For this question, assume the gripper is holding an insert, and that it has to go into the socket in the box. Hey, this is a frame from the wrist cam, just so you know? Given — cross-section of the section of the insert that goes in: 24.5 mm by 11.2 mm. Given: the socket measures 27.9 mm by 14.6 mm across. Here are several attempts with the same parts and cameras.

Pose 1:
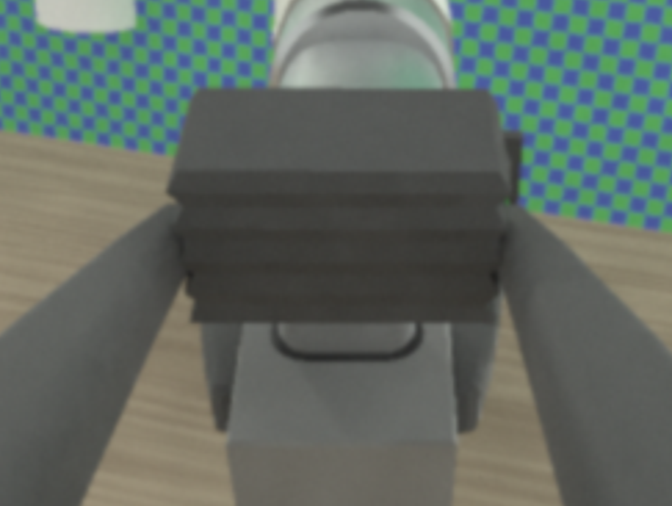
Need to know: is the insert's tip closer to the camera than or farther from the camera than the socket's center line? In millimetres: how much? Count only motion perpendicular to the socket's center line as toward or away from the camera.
0.0 mm

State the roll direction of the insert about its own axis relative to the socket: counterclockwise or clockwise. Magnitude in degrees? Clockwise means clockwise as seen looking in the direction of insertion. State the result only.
0°

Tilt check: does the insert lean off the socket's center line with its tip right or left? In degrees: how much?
0°

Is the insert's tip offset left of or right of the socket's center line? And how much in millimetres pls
0.0 mm

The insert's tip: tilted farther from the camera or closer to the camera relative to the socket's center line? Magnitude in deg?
0°
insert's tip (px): [347, 331]
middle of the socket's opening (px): [347, 332]
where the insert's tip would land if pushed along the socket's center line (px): [347, 332]

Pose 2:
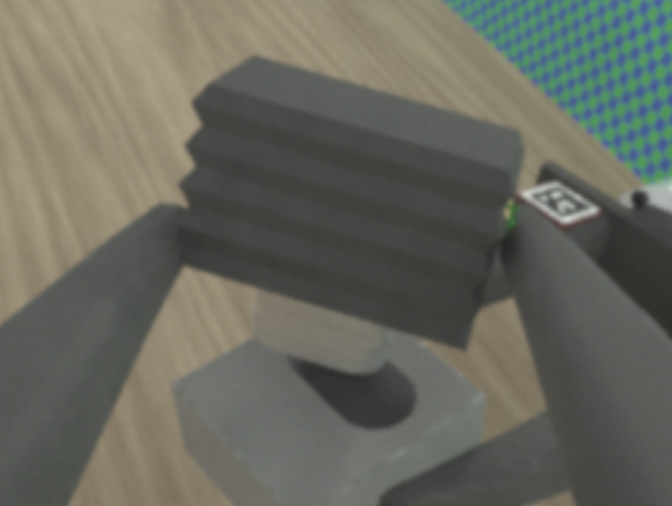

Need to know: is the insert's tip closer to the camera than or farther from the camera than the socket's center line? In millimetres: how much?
2.6 mm farther

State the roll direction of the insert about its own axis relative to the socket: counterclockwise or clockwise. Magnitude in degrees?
37° counterclockwise

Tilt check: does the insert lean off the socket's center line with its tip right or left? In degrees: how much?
14° left

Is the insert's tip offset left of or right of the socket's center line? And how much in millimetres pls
5.9 mm left

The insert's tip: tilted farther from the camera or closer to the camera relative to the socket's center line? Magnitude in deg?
15° closer
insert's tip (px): [316, 346]
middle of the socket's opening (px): [351, 374]
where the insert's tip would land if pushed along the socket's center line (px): [317, 365]

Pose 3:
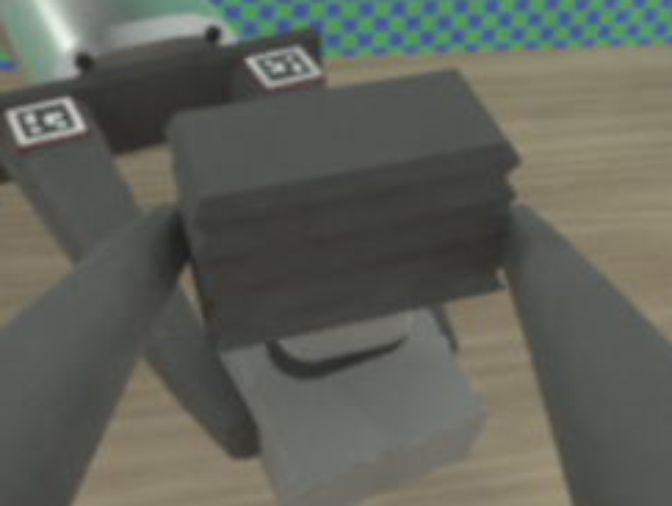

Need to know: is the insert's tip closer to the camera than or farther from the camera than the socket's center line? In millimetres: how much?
2.0 mm closer

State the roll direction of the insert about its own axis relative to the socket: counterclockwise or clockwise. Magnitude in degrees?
9° clockwise

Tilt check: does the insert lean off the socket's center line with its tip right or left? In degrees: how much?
10° right

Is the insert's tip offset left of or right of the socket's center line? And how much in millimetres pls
1.3 mm right

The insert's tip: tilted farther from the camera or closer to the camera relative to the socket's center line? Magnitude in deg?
11° closer
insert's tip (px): [346, 331]
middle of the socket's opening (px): [338, 333]
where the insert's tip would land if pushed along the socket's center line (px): [343, 344]

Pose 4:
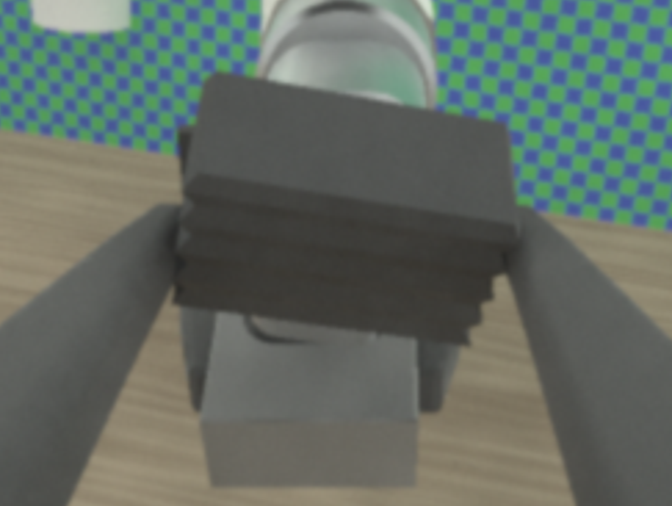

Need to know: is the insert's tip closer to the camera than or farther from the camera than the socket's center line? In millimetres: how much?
5.4 mm closer

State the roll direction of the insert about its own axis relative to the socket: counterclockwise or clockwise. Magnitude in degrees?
0°

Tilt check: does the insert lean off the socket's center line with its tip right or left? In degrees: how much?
11° left

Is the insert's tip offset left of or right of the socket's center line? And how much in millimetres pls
0.4 mm left

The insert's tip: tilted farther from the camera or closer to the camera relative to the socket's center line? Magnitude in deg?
9° farther
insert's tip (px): [315, 318]
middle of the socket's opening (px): [317, 316]
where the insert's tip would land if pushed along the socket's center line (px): [316, 337]

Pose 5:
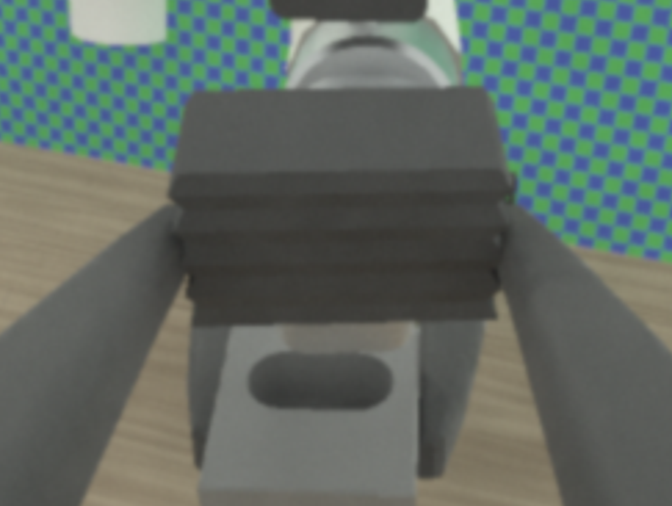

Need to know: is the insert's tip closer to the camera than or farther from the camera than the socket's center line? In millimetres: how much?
0.6 mm closer

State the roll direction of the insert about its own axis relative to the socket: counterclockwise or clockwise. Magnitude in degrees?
5° counterclockwise

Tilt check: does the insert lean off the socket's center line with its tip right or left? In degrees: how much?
0°

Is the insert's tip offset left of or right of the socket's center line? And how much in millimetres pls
5.2 mm right

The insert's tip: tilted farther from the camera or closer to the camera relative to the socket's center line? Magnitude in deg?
0°
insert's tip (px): [346, 331]
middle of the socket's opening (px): [320, 380]
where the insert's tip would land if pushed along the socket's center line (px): [348, 380]
